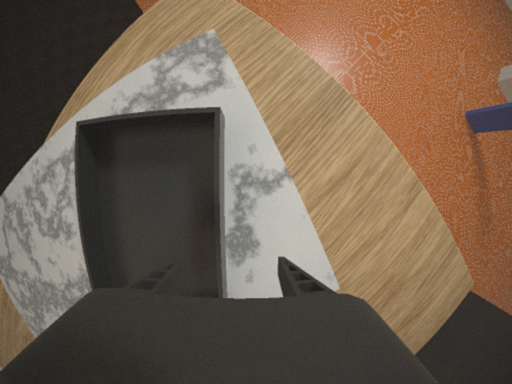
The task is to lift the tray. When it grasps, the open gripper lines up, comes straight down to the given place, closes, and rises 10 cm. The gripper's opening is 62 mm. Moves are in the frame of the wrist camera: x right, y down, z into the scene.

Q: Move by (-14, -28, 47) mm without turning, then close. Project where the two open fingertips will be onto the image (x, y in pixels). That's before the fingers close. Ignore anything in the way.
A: (186, 217) and (256, 217)

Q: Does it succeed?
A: Yes
